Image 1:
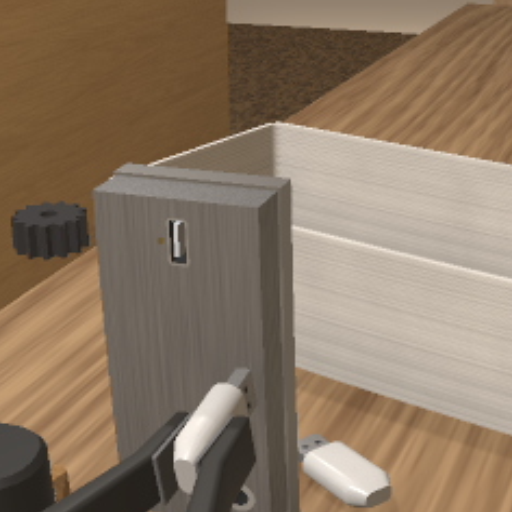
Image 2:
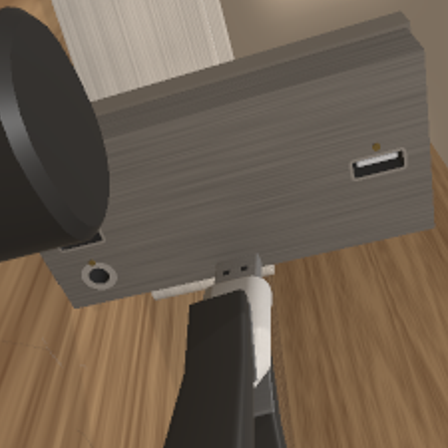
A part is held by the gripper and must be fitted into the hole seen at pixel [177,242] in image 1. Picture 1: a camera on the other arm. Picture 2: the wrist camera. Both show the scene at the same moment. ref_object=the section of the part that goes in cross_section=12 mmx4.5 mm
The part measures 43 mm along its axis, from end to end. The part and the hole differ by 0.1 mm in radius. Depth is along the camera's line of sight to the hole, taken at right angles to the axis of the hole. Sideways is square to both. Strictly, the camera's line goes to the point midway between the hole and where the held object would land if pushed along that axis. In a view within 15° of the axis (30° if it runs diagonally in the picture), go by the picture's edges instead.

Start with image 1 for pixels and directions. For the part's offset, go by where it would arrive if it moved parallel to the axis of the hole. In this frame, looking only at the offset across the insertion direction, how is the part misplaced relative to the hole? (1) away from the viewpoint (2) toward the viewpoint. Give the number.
1
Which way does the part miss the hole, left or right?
right
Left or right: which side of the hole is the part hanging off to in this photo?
right
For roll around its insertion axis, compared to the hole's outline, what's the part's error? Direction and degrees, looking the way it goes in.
Counterclockwise 6°
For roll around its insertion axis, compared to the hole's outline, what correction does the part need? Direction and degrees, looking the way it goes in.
Clockwise 6°
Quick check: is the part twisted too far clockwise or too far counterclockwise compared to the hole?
counterclockwise
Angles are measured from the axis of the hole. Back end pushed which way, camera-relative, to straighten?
Toward the camera.
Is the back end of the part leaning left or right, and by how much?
Right, 4°
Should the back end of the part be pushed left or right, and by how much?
Left, 4°
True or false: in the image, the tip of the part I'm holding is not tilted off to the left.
False
